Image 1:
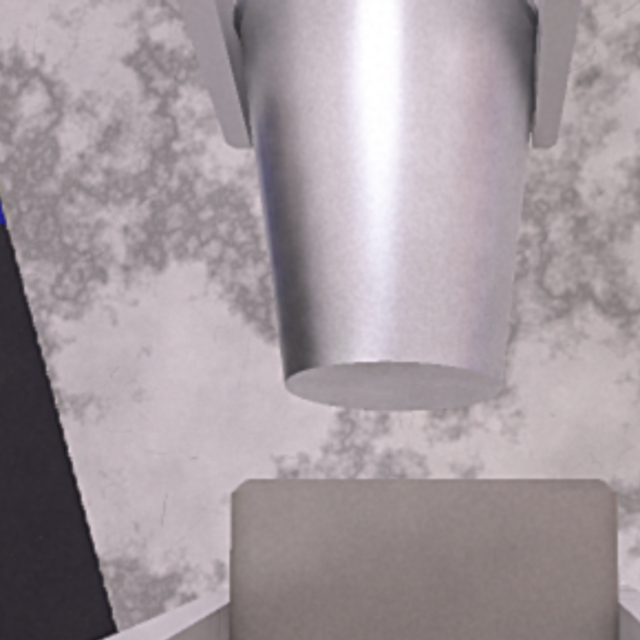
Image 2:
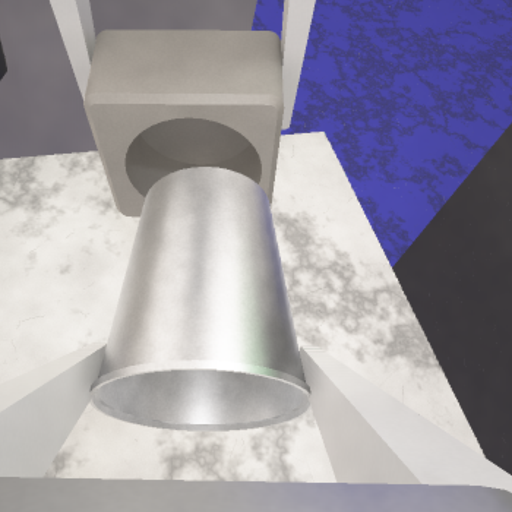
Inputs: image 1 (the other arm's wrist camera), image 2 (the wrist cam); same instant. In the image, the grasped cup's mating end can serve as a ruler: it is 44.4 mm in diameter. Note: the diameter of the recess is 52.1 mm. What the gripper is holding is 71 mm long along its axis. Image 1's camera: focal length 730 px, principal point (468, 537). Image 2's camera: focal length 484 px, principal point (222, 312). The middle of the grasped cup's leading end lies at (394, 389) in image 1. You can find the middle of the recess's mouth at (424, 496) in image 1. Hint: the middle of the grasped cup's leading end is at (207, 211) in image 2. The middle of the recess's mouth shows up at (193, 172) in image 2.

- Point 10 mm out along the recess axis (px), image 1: (424, 449)
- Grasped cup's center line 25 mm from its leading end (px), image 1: (393, 270)
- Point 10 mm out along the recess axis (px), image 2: (192, 192)
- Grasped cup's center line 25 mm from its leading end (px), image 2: (205, 271)
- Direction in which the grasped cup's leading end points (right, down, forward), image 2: [0.01, -0.89, 0.45]
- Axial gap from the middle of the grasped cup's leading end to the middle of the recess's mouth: 22 mm
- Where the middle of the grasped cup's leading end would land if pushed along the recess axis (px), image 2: (209, 164)
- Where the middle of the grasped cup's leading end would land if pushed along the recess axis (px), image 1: (394, 494)
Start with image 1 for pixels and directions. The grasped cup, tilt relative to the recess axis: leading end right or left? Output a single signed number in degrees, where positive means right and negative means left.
1
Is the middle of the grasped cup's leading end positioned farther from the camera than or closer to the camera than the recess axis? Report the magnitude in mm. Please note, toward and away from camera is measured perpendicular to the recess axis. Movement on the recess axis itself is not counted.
4 mm closer
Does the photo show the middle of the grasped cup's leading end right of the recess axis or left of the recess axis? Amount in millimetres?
6 mm left
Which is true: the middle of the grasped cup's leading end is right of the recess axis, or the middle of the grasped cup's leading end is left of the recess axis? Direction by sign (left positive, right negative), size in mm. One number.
6
